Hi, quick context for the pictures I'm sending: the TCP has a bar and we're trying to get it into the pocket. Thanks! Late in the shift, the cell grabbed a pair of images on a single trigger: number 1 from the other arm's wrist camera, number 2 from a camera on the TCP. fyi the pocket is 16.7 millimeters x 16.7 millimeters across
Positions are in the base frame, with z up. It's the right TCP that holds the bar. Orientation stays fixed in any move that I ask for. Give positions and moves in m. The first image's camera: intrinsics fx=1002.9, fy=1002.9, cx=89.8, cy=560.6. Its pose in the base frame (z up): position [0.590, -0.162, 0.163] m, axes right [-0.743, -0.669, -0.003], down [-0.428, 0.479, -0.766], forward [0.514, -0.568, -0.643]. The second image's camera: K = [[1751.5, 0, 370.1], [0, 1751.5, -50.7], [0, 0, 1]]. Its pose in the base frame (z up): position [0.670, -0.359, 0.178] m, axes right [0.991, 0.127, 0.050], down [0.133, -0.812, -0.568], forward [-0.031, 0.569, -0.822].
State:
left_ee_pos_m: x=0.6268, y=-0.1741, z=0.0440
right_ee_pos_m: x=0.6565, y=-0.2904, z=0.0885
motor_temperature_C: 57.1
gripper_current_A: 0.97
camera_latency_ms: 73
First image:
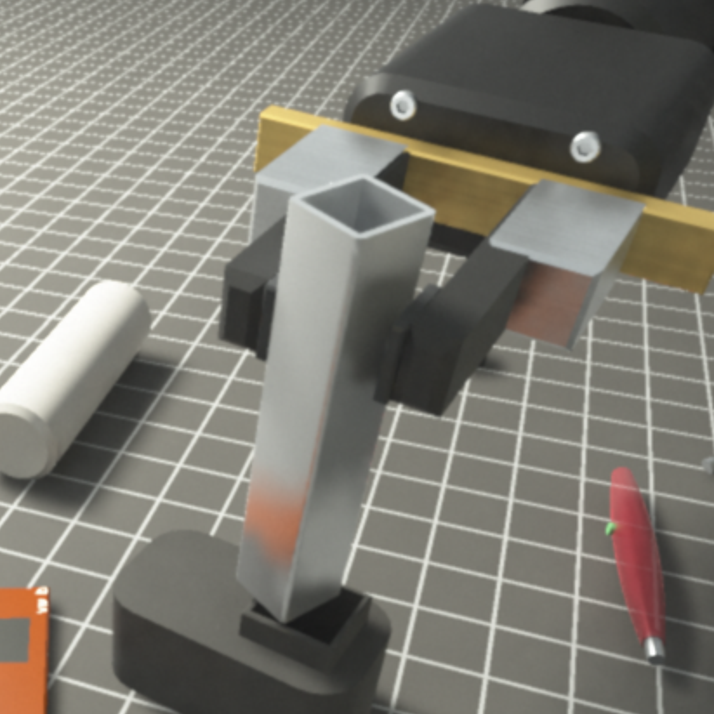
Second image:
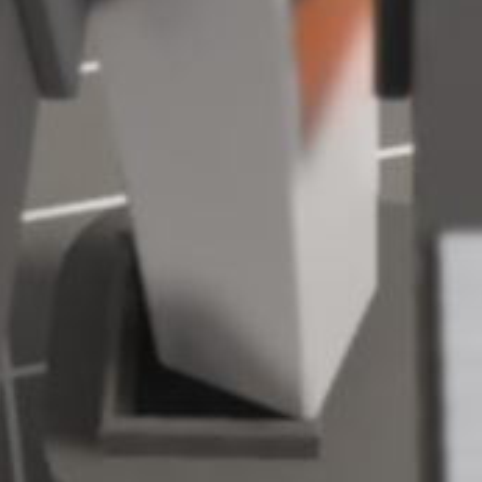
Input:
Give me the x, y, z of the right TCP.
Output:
x=0.6565, y=-0.2904, z=0.0885
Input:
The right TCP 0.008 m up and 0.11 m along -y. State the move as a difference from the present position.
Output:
x=0.0000, y=-0.1100, z=0.0080
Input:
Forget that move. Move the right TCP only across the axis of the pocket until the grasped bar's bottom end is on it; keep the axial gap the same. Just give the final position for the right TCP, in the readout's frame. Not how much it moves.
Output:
x=0.6517, y=-0.2910, z=0.0885
